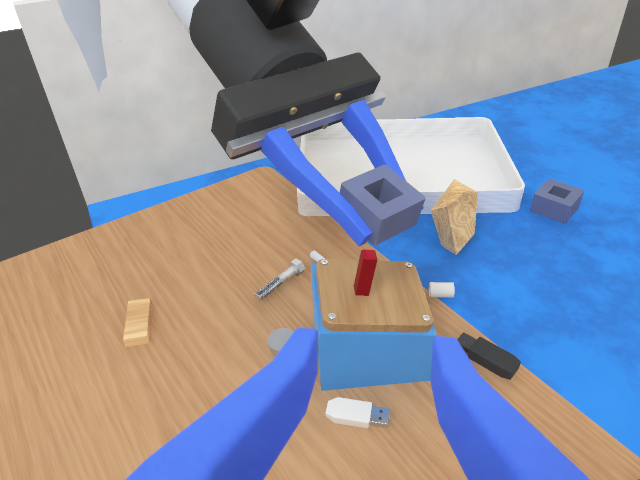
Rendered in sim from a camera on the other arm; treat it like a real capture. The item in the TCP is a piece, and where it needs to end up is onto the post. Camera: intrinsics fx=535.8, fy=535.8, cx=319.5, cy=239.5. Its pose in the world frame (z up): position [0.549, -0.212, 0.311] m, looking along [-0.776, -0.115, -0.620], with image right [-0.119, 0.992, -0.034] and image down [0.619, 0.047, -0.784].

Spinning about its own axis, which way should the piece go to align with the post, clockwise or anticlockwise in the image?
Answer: It should go clockwise.

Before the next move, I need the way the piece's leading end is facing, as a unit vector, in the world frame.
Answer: [-0.11, -0.16, -0.98]

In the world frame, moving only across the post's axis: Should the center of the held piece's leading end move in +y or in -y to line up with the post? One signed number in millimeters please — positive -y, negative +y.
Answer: -0.8

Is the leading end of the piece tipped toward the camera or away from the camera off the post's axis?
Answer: away

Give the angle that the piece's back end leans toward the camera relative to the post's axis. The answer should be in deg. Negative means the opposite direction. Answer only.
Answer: 8

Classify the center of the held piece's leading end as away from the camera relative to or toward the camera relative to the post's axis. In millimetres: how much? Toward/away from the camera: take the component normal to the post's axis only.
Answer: toward, 0.7 mm

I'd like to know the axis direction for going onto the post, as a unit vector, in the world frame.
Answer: [0.03, -0.15, -0.99]

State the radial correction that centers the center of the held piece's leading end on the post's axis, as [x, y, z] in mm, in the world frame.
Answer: [-0.7, 0.8, -0.1]

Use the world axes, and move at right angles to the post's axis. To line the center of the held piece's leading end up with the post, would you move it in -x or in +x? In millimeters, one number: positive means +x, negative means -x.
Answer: -0.7

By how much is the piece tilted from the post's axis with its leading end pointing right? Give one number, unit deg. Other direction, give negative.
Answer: -2

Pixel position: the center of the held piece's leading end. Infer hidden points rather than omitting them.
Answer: (376, 216)

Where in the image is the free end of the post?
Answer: (369, 252)

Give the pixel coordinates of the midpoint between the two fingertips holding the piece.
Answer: (391, 226)

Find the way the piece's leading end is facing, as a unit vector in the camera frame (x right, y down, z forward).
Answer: [-0.11, 0.69, 0.71]

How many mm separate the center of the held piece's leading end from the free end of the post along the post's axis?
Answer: 27.7 mm

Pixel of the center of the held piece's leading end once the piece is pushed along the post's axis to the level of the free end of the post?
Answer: (368, 252)

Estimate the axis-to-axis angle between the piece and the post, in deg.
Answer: 8°
